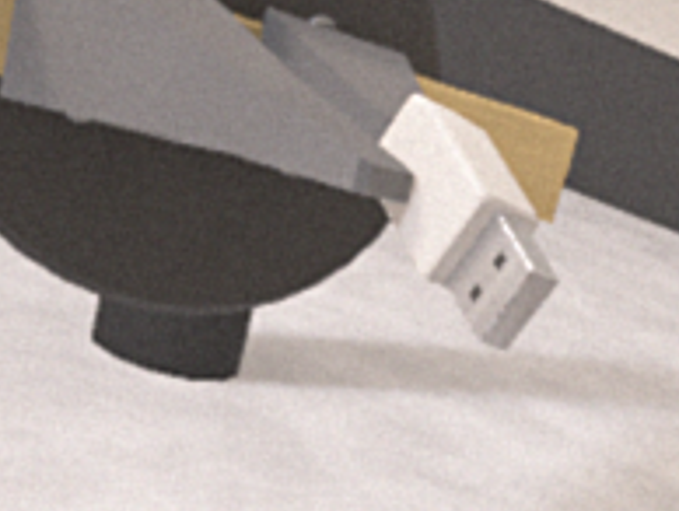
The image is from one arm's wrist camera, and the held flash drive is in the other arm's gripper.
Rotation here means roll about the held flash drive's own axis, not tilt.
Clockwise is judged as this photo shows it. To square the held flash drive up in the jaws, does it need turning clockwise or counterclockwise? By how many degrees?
Counterclockwise, 9.3 degrees
